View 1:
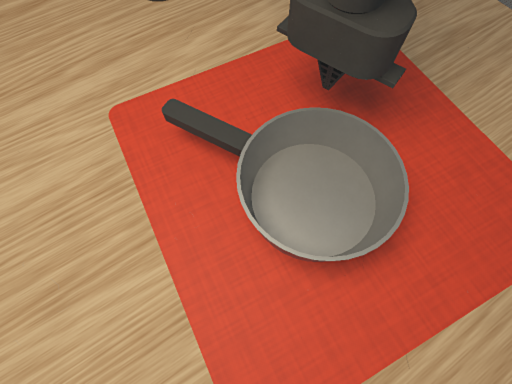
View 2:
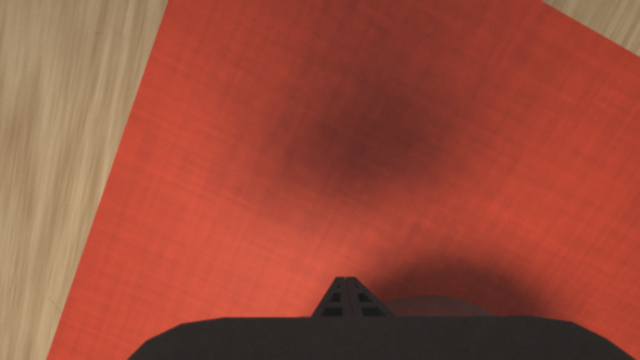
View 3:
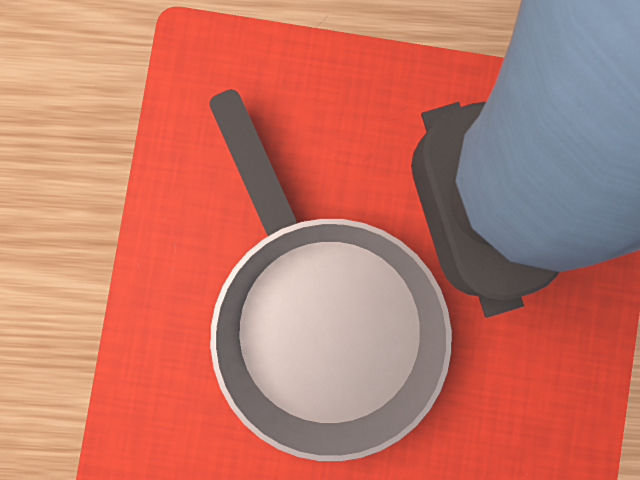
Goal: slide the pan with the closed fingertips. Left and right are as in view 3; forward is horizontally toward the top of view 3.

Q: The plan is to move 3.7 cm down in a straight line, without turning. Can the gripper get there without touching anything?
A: Yes.
